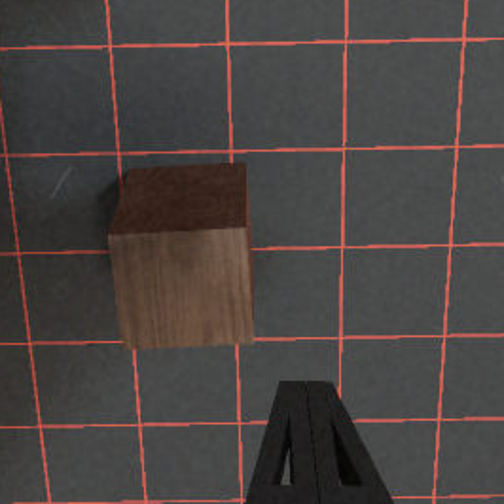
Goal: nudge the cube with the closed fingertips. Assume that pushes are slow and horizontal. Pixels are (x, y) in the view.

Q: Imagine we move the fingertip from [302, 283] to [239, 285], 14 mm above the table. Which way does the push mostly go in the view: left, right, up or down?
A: left

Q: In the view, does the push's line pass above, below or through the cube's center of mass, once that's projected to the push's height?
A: Below it

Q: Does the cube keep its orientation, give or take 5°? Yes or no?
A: No
